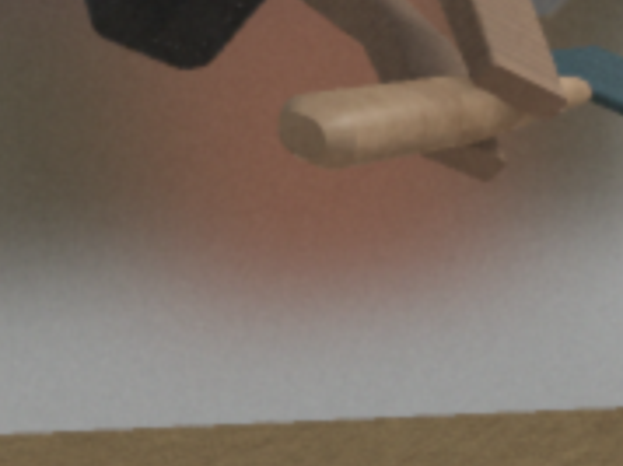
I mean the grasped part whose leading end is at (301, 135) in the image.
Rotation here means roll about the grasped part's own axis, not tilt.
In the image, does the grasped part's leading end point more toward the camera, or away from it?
toward
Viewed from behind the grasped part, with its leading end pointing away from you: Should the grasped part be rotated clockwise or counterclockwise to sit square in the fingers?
counterclockwise
